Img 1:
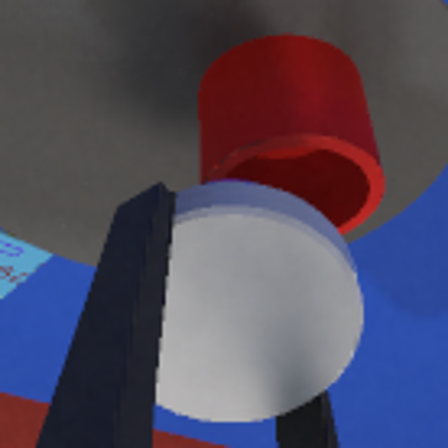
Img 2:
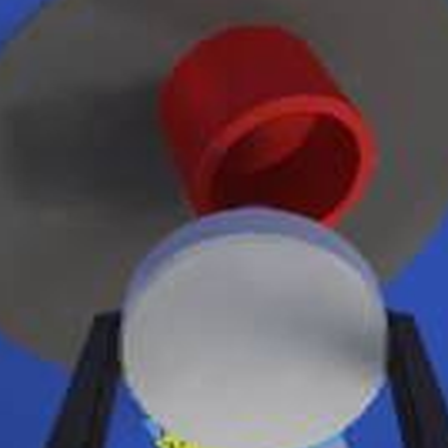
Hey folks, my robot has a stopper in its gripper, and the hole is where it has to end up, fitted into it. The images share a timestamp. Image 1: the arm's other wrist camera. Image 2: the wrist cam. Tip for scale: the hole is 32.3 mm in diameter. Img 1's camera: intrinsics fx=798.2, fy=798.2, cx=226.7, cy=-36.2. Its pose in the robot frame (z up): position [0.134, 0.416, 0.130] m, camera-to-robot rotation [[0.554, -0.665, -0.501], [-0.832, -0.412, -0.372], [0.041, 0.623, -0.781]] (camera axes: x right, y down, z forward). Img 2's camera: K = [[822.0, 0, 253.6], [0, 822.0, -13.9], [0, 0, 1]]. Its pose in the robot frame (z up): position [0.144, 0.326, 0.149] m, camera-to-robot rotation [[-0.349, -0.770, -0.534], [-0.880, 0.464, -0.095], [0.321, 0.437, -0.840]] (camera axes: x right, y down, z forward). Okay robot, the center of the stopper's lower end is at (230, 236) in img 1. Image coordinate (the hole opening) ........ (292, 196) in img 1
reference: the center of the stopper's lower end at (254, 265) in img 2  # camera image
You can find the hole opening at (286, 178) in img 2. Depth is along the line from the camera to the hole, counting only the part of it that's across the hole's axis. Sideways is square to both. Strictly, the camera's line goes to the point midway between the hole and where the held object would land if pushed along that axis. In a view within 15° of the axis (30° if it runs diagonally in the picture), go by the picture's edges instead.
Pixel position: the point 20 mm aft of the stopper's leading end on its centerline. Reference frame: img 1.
(231, 310)
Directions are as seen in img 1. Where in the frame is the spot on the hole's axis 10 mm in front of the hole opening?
(298, 238)
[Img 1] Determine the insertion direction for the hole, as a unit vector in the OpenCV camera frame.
[-0.04, -0.62, 0.78]
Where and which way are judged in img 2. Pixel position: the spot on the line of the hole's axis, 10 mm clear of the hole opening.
(305, 211)
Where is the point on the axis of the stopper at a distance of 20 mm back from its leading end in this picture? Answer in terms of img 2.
(254, 340)
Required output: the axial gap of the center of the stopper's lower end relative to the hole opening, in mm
11.3 mm
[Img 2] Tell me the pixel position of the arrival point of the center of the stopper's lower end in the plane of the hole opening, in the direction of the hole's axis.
(235, 224)
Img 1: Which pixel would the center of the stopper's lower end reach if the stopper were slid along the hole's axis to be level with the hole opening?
(228, 187)
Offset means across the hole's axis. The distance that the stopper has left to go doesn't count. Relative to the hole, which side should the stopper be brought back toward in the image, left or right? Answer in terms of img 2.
Right
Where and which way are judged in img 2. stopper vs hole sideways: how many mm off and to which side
13.1 mm, left
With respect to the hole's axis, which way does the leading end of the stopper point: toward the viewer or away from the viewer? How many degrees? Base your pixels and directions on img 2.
Away, 16.2°
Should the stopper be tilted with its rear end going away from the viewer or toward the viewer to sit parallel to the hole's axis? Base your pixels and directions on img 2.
Away
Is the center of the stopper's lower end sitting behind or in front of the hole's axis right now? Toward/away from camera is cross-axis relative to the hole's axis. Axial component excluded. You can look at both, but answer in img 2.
Behind
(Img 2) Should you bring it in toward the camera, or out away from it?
In toward the camera
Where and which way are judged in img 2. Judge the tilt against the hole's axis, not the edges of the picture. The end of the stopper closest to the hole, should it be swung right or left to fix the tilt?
It should be swung left.
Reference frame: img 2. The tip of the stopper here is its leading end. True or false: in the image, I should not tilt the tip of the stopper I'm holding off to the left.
False
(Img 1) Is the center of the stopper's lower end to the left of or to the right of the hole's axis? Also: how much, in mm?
Left, 13.1 mm
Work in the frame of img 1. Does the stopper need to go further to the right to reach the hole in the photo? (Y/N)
Y
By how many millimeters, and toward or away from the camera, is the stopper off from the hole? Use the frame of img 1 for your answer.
4.7 mm toward the camera.
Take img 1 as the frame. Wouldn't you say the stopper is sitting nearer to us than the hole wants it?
Yes
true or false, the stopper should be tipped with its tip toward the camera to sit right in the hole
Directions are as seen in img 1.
true
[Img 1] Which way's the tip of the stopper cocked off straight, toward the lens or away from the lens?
Away
